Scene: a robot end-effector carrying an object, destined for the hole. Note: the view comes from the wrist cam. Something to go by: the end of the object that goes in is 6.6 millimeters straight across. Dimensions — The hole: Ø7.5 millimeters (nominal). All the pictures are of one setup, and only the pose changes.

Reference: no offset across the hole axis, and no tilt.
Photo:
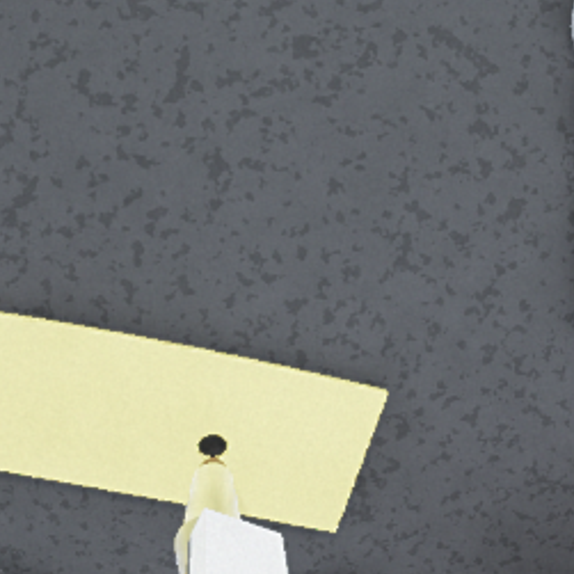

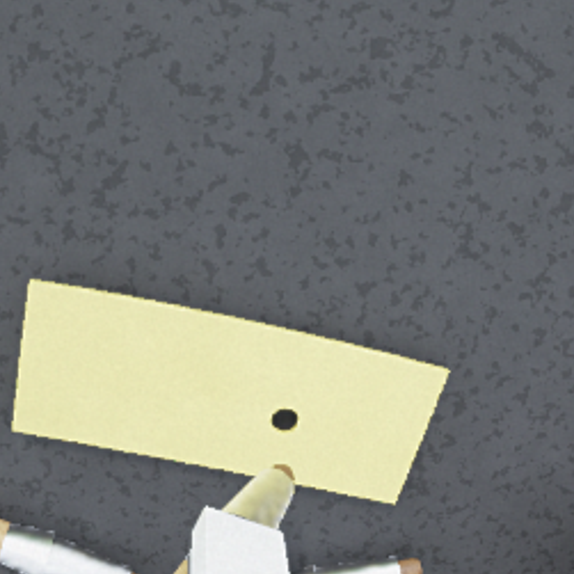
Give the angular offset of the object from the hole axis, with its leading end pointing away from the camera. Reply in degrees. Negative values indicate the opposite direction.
+5

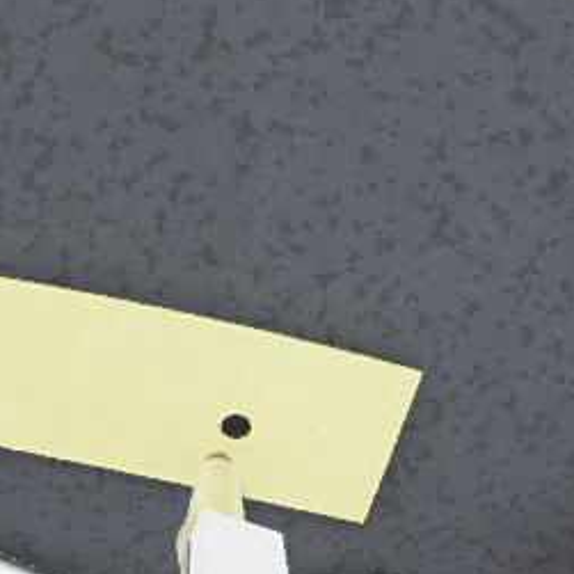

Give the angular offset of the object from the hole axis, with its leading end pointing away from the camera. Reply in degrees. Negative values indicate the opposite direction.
-3

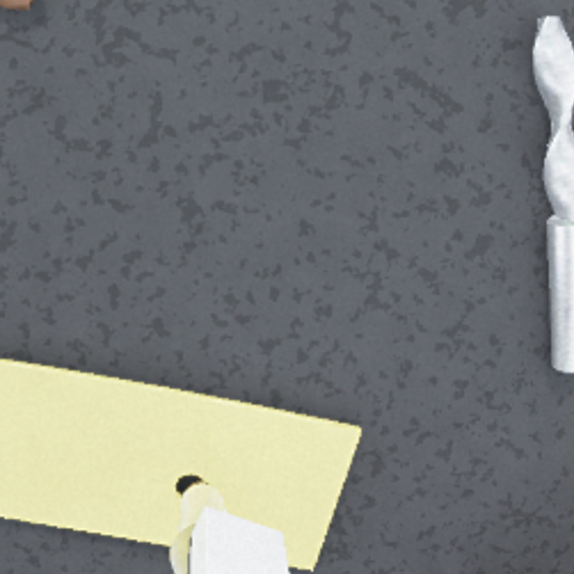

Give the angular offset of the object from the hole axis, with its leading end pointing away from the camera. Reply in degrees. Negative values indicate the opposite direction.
+4

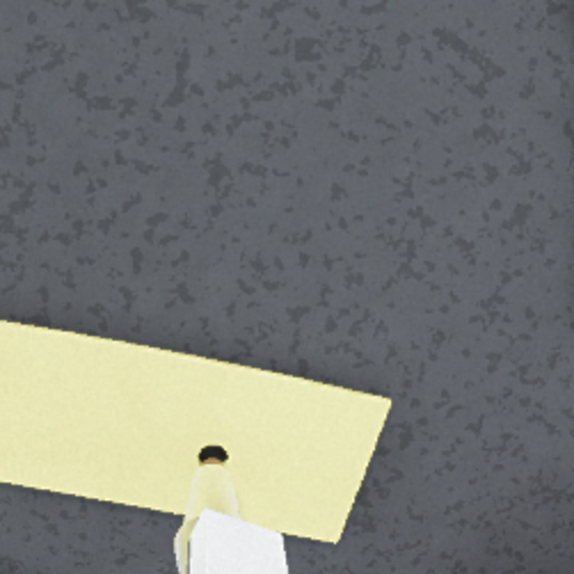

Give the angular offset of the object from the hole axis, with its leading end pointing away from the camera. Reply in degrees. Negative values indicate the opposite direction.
0

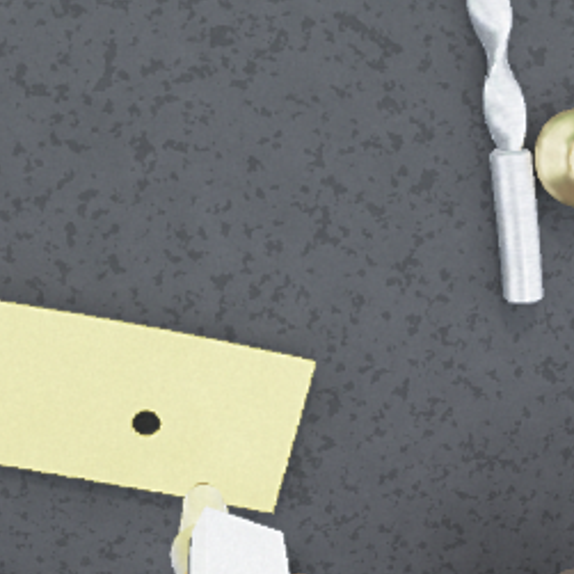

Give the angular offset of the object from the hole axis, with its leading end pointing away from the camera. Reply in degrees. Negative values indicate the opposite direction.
+1
